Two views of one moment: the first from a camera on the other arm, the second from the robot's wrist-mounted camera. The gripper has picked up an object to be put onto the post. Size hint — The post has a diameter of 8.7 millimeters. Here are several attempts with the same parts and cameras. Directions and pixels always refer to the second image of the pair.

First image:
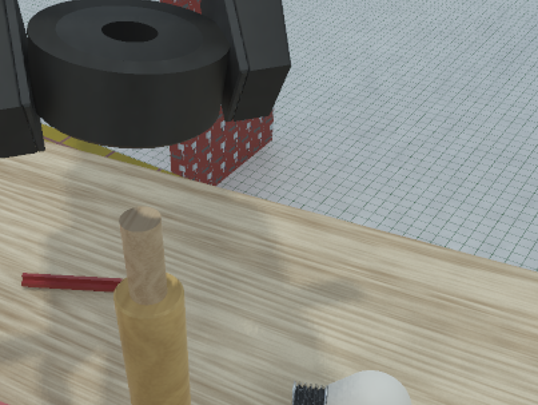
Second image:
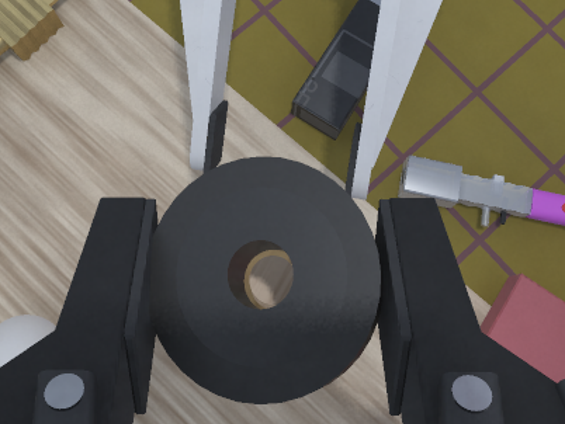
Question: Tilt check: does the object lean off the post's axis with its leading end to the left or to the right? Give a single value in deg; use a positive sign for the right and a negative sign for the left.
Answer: +9

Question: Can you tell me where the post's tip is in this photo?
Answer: (273, 279)

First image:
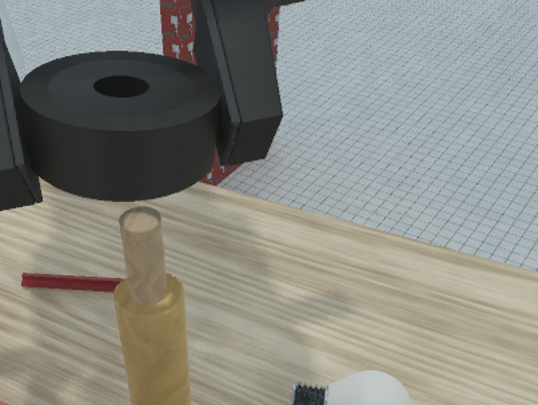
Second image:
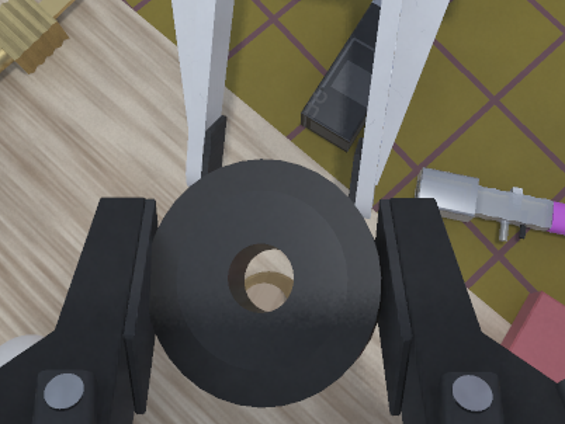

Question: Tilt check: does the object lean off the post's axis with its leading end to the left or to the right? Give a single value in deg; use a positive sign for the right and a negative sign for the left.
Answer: +7

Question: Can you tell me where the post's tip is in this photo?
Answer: (264, 309)

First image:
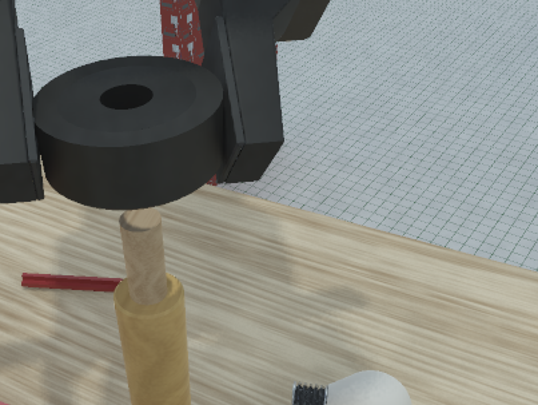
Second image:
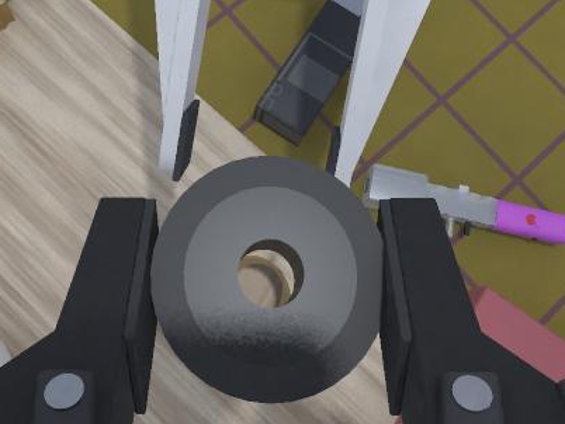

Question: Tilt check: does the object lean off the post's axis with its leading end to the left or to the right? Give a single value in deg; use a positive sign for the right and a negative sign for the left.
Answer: 0

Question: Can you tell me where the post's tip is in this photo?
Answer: (257, 289)

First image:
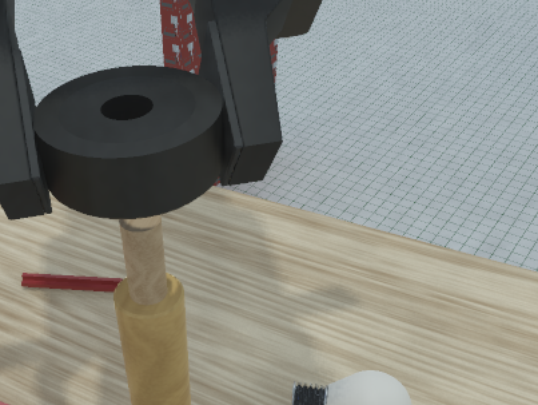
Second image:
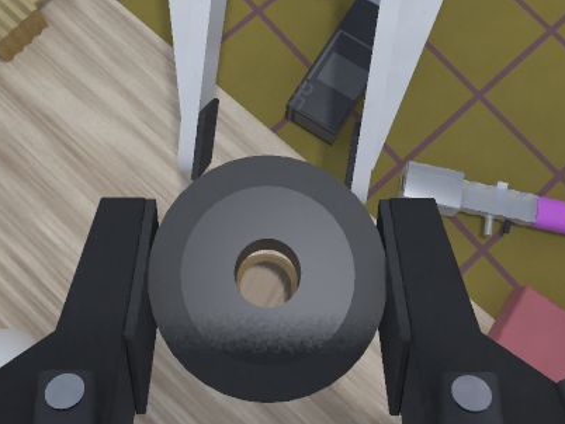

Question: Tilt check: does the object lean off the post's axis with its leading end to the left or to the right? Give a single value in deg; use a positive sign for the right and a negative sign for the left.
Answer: 0

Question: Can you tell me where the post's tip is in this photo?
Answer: (266, 287)
